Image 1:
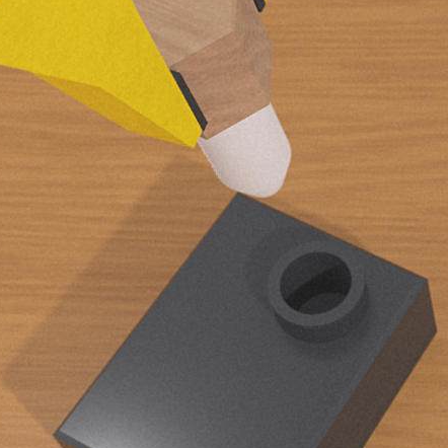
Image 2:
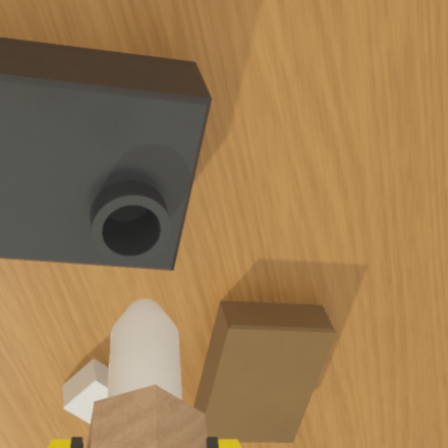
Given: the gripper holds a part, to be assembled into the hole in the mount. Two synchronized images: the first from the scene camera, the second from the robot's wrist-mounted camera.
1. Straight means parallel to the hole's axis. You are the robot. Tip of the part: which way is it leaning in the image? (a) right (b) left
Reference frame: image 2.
a
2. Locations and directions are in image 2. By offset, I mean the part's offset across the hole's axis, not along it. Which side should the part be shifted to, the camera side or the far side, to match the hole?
The far side, 3 mm.
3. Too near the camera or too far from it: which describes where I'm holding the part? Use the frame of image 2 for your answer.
Too near the camera.
